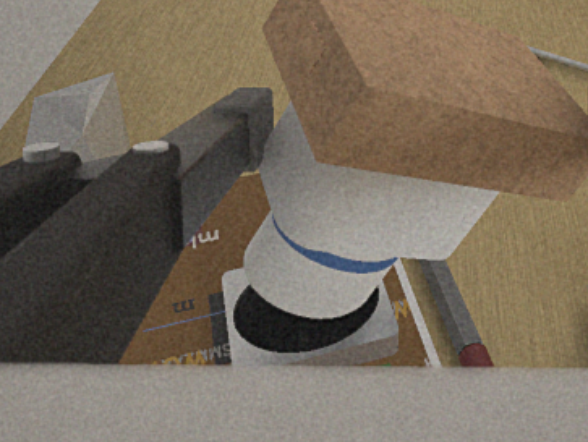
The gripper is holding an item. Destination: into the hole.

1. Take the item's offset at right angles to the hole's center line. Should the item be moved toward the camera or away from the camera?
away from the camera
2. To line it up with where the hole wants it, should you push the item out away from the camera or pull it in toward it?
Push out
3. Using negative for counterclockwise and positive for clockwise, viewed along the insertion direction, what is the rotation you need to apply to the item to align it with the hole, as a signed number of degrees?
+6.1°
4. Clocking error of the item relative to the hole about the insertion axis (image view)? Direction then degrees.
CCW 6.1 deg
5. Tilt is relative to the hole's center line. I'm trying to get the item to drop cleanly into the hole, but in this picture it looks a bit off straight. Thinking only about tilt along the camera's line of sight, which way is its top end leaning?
Away from the camera
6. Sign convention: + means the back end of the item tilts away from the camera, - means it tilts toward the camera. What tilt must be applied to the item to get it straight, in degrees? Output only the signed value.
-3.5
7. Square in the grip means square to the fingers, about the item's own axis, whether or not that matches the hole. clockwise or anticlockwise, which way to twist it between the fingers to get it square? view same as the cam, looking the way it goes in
clockwise
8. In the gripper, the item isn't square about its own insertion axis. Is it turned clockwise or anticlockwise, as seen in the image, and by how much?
anticlockwise, 27.3°
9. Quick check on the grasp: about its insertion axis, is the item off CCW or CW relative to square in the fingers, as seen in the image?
CCW
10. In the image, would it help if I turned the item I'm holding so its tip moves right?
Yes
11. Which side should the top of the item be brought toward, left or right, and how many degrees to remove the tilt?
Left, 30.5°
